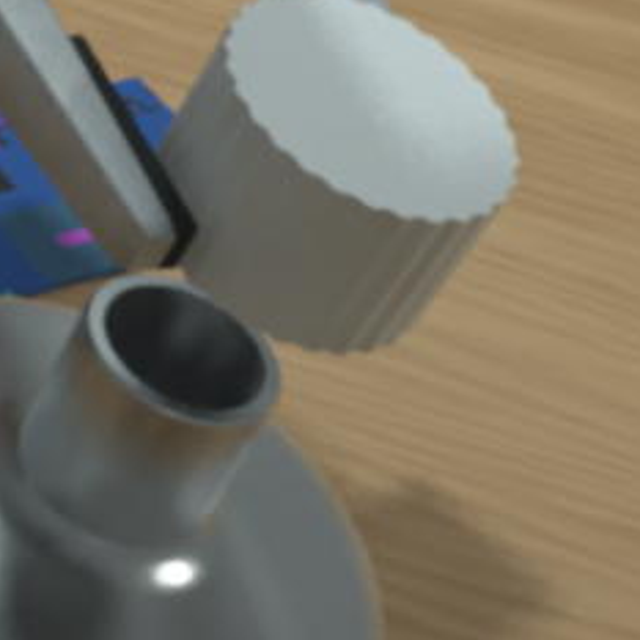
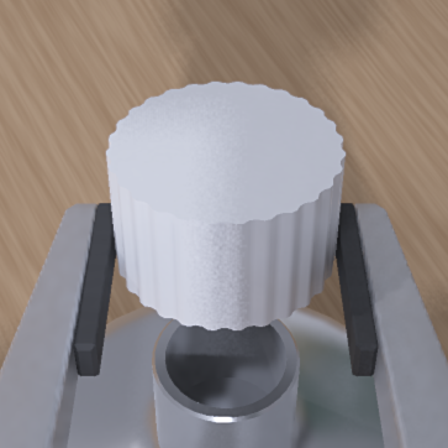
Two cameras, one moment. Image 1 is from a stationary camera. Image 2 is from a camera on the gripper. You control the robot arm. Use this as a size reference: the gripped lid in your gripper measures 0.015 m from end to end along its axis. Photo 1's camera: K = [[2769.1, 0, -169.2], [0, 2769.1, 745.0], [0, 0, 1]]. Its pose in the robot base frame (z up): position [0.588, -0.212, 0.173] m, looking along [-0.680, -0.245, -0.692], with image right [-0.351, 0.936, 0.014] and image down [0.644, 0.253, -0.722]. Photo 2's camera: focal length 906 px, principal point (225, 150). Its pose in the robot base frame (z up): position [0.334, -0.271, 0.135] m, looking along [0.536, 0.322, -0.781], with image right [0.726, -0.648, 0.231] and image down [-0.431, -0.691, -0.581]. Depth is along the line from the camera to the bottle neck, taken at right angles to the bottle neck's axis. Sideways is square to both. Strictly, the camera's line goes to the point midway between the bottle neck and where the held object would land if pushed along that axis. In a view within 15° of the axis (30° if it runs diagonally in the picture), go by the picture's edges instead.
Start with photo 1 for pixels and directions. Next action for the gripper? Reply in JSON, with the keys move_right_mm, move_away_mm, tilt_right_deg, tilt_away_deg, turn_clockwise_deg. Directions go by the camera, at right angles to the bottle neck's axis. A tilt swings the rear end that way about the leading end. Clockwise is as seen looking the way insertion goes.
{"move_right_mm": -2.8, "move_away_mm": 2.3, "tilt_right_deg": -3, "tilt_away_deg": 2, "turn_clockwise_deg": 0}
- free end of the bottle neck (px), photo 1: (185, 346)
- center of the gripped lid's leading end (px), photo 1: (284, 238)
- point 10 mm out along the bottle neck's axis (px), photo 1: (232, 264)
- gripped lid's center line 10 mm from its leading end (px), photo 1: (341, 152)
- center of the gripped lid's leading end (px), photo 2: (225, 248)
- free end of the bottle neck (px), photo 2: (225, 355)
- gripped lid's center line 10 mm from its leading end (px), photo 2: (225, 183)
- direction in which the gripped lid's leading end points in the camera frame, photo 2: [0.00, 0.80, 0.60]
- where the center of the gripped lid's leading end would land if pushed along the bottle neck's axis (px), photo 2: (225, 333)
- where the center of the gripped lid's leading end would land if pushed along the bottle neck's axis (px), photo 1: (204, 375)
